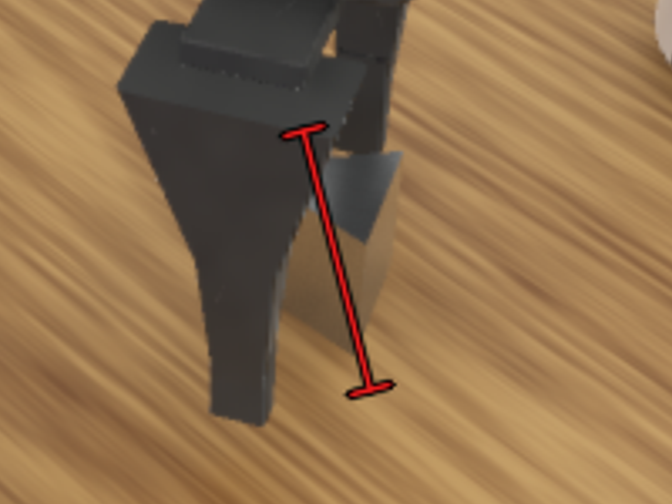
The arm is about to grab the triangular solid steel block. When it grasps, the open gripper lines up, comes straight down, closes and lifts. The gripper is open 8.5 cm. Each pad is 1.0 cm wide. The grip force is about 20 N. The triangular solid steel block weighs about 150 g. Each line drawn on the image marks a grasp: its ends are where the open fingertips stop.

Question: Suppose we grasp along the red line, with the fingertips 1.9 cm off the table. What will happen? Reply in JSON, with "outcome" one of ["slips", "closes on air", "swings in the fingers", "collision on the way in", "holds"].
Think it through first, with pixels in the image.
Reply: Open fingertips: (303, 131) and (370, 389)
Way in: clear.
The fingers overlap it by 1.6 cm from their tips.
Width at the pads: 2.9 cm
Once gripped, the pads press on it head-on.
Weight: about 150 g
Center of mass: (331, 243), 0.5 cm horizontally from the middle of where it's gripped
The pads can hold that.
Answer: {"outcome": "holds"}
